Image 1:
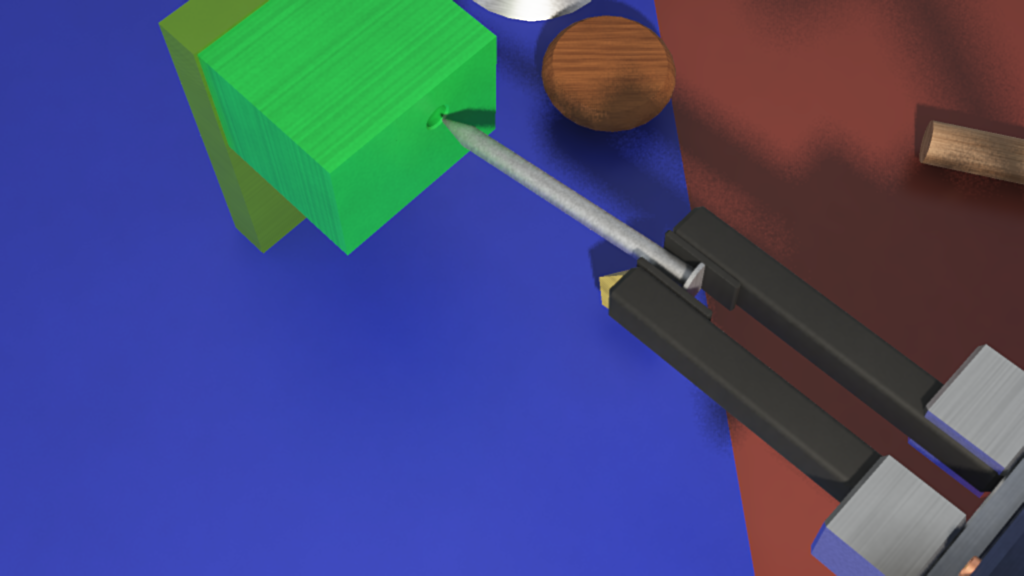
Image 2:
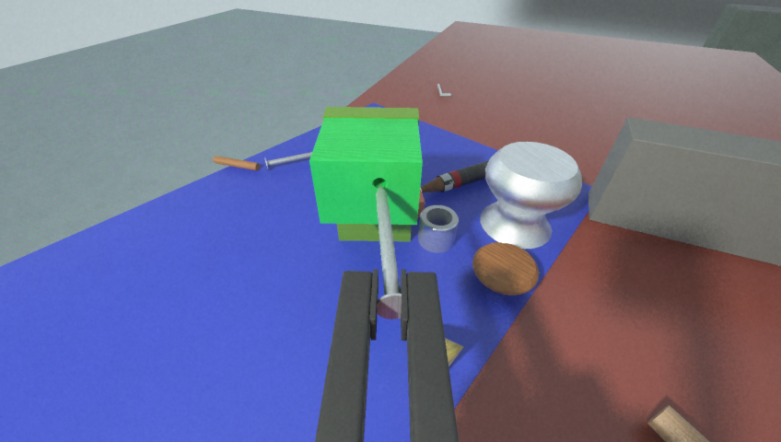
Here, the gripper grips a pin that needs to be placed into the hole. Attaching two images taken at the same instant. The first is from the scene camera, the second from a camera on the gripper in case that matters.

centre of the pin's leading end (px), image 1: (442, 119)
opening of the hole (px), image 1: (437, 117)
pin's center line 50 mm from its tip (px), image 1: (609, 227)
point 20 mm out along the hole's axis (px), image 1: (496, 167)
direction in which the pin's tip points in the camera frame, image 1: [-0.78, -0.54, 0.33]
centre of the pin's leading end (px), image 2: (380, 185)
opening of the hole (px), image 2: (379, 184)
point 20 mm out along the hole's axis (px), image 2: (378, 210)
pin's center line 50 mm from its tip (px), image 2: (388, 255)
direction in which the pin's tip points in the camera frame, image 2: [-0.08, -0.61, 0.79]
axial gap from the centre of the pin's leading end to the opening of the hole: 1.4 mm
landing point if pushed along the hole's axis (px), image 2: (380, 184)
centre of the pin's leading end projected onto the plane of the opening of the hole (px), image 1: (438, 116)
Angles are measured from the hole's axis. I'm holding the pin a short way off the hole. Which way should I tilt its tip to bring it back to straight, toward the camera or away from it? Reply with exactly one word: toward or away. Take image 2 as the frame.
toward
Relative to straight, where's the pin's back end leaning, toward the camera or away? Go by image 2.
It's leaning toward the camera.
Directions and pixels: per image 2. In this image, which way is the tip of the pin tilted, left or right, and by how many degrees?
Left, 5 degrees
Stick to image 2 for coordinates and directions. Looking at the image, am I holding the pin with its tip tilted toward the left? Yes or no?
Yes
